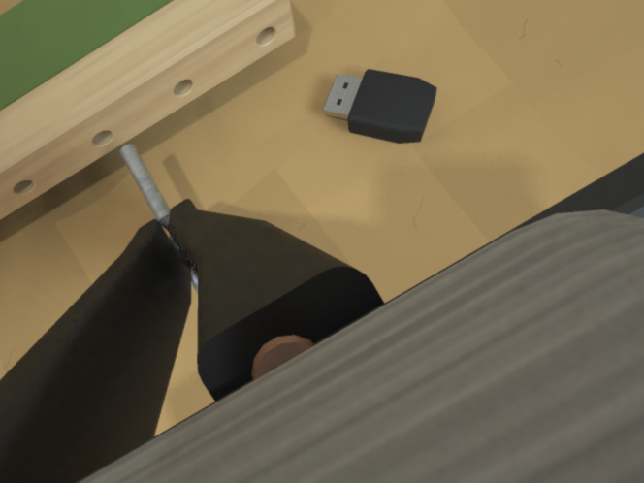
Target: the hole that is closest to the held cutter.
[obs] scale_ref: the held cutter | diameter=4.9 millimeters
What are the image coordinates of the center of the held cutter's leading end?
[126, 147]
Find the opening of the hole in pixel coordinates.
[103, 138]
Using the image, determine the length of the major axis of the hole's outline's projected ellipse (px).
21
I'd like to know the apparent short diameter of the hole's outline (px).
13
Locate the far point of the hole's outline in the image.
[106, 144]
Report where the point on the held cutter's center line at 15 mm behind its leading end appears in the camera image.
[148, 187]
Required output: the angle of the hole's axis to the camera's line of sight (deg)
52
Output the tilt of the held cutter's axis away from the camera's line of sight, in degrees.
60
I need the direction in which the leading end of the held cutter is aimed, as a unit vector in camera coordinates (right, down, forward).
[-0.46, -0.82, 0.35]
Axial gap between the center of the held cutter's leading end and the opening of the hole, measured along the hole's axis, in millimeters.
10.0 mm
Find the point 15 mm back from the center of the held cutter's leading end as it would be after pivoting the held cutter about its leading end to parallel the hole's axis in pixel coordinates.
[146, 185]
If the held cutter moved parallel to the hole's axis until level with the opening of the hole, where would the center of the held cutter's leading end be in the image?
[113, 124]
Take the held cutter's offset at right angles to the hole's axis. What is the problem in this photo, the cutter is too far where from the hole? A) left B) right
B
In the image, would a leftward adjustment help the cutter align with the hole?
Yes
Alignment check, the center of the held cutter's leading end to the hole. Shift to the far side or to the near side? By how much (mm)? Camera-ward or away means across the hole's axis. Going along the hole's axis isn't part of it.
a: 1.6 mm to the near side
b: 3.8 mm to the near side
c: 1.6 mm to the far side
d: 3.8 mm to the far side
d
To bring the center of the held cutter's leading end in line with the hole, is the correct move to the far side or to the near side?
far side
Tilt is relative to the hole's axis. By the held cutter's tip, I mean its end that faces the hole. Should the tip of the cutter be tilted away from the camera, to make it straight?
Yes
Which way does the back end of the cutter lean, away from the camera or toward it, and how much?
Away from the camera, 6 degrees.
